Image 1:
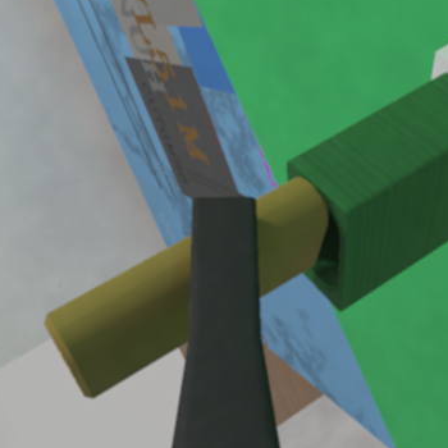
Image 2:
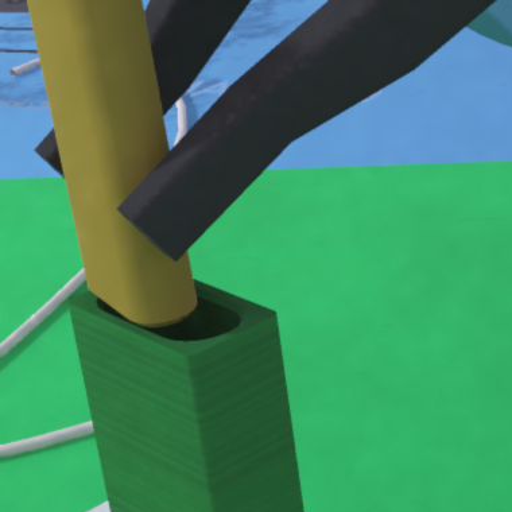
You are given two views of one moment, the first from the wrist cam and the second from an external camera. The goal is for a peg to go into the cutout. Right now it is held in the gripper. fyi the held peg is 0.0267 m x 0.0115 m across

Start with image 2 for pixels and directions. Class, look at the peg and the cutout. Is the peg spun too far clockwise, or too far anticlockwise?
clockwise
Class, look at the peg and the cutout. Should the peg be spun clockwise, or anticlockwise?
anticlockwise
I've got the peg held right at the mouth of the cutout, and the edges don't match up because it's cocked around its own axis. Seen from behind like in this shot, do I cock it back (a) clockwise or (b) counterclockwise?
b
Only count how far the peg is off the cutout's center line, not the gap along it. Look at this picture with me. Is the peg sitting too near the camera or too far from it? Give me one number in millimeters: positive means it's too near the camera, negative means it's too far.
-3 mm
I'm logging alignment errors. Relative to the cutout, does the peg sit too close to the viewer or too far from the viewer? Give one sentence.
It sits too far from the viewer.
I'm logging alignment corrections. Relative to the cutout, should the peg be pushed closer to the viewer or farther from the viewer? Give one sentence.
It should be pushed closer to the viewer.
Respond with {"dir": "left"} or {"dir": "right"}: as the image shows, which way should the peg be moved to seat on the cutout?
{"dir": "right"}
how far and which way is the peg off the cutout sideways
4 mm left
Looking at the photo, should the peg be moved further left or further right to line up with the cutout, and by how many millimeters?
Further right, 4 mm
